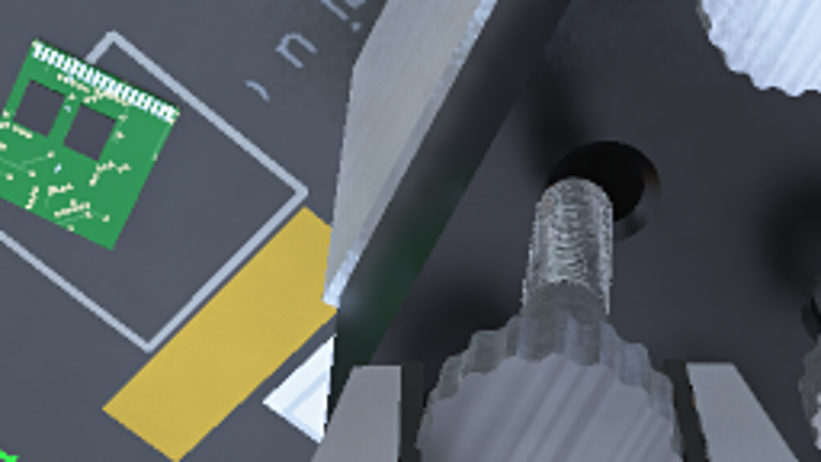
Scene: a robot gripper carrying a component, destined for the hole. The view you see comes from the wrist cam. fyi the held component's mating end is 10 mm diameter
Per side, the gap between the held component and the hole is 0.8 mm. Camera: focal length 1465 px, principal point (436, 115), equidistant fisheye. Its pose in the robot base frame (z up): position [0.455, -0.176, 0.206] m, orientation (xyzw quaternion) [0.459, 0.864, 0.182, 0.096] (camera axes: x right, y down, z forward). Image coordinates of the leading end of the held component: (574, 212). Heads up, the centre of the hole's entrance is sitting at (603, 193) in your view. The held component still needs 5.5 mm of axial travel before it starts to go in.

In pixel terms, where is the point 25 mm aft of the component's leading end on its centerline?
(567, 287)
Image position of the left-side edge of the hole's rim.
(561, 202)
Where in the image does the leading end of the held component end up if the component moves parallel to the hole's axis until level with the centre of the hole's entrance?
(571, 193)
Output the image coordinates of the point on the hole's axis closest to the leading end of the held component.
(608, 212)
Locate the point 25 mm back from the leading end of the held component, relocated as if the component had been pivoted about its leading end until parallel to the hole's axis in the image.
(592, 311)
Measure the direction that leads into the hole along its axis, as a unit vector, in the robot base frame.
[0.00, 0.00, -1.00]
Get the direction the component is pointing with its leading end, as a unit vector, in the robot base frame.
[0.03, 0.17, -0.98]
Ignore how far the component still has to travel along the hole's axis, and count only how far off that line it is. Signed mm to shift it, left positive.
-4.3 mm
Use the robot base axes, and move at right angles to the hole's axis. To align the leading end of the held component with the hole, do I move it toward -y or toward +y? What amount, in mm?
+y, 3.7 mm
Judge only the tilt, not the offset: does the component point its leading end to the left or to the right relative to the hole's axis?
Right
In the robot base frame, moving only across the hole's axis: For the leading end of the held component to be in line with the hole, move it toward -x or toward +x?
-x
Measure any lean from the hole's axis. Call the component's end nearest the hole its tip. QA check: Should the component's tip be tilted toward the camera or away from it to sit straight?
The tip should be tilted 8.5° toward the camera.
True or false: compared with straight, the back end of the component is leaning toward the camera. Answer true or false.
true
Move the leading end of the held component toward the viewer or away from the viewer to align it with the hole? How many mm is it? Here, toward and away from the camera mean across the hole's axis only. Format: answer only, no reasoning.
Away, 1.1 mm
